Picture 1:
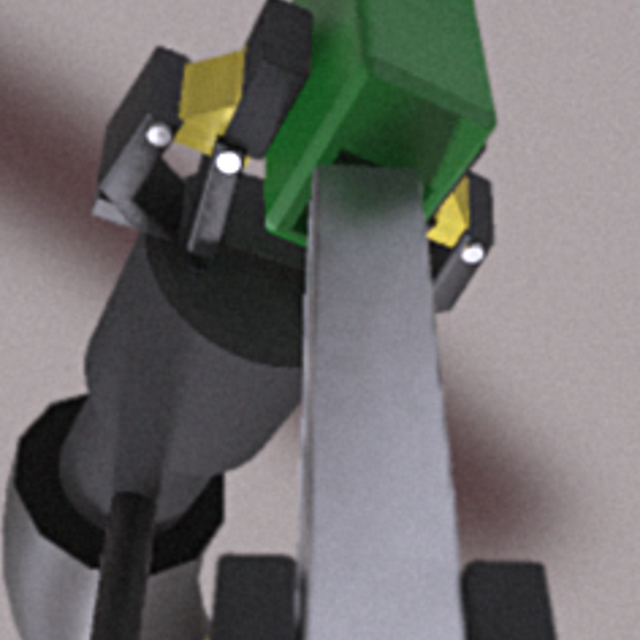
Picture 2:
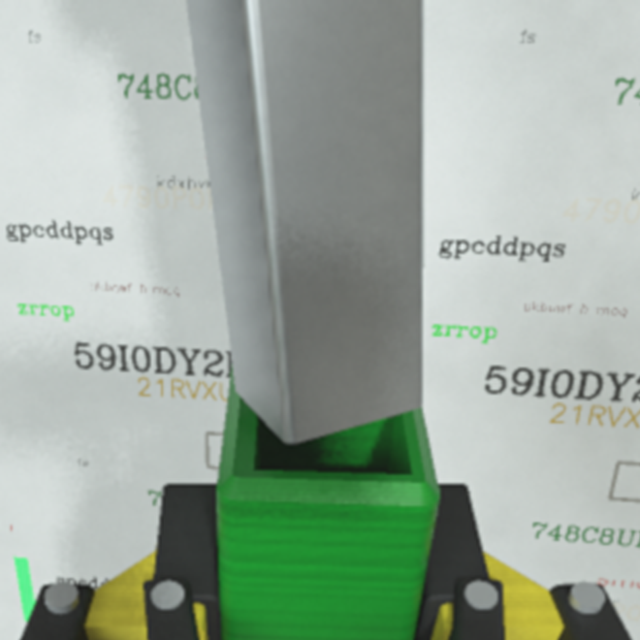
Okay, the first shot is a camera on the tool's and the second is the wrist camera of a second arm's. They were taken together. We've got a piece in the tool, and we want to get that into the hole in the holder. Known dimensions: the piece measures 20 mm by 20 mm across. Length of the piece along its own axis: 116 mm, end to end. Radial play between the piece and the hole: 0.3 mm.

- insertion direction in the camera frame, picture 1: [0.00, -0.84, 0.54]
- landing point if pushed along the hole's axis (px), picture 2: (323, 421)
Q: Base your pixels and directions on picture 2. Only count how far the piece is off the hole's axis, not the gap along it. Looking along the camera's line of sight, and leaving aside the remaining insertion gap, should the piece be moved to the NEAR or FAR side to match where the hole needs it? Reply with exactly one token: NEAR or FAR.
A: NEAR
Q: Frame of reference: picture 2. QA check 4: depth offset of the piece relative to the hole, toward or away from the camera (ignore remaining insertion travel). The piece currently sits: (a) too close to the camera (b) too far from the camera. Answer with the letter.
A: b
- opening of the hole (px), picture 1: (361, 210)
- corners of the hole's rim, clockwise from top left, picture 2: (259, 386), (398, 389), (412, 475), (253, 470)
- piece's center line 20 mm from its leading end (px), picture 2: (316, 250)
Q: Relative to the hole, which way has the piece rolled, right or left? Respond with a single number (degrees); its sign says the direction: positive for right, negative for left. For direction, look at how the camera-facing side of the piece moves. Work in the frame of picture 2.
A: 24
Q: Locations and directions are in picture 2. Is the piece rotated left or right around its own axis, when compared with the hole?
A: right
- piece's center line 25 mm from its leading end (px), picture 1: (364, 289)
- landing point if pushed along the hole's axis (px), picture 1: (361, 202)
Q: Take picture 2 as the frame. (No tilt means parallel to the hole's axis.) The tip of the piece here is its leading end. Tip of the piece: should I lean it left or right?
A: Left.
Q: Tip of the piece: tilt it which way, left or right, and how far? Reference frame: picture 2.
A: 7° to the left
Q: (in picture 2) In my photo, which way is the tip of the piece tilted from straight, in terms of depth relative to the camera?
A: Toward the camera
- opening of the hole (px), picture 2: (330, 427)
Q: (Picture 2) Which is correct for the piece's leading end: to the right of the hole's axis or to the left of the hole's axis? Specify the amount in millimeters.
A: 1.0 mm left
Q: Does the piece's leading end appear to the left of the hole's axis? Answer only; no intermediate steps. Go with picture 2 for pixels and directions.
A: yes
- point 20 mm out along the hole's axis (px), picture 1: (366, 280)
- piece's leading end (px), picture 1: (362, 216)
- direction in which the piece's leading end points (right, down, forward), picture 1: [0.05, -0.75, 0.66]
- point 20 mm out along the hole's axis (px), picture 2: (340, 293)
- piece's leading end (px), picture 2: (325, 396)
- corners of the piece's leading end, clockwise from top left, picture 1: (313, 163), (422, 169), (407, 265), (306, 260)
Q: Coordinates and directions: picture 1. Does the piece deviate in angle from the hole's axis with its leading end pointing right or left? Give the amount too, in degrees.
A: 1° right
